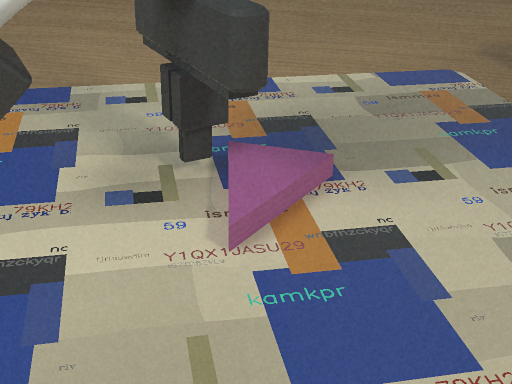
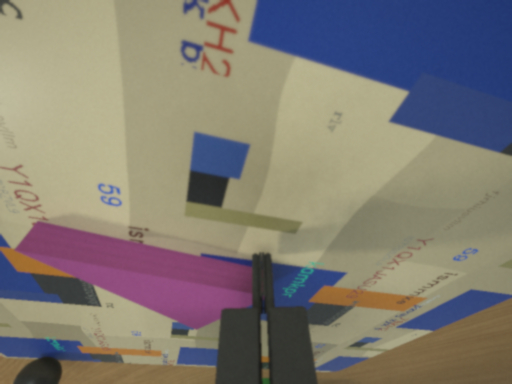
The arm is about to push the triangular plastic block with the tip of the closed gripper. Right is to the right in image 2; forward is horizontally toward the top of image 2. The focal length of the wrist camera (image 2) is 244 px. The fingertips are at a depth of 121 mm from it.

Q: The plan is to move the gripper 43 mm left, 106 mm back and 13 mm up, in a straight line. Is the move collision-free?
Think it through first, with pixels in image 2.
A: Path of the gripper's tip: (261, 263) to (202, 352)
Height above the table: 9 mm to 22 mm
After 12 mm, a finger hits the triangular plastic block at (247, 293).
Answer: No
